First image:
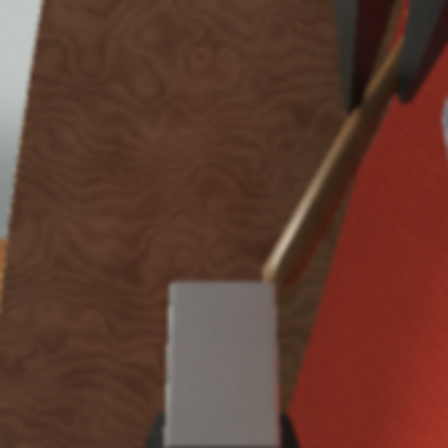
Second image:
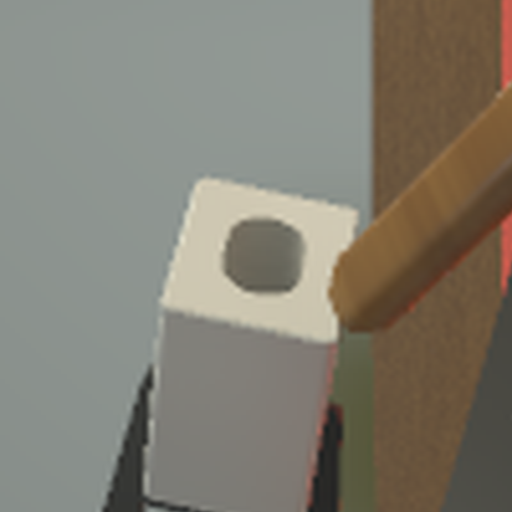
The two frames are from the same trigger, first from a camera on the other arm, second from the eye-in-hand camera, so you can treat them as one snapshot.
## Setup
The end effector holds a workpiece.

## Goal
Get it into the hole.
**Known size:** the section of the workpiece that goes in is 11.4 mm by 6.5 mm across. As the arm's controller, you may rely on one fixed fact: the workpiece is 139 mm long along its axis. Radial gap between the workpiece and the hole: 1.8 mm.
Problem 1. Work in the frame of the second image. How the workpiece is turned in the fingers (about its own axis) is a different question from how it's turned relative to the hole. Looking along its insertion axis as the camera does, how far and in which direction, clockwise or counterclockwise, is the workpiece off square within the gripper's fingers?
It's 34° counterclockwise off square in the fingers.

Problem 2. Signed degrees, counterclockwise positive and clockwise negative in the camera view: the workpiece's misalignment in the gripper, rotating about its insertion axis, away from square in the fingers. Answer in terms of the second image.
34°

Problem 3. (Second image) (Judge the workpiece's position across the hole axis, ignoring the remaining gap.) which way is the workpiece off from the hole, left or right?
right

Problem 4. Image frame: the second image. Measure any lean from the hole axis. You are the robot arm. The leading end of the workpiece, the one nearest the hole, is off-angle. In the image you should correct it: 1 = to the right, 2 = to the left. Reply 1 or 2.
1

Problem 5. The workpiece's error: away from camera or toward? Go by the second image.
Toward the camera.

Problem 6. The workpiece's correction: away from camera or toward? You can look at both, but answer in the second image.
Away from the camera.

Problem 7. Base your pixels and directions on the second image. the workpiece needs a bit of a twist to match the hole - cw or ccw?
cw

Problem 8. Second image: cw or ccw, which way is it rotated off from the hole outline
ccw
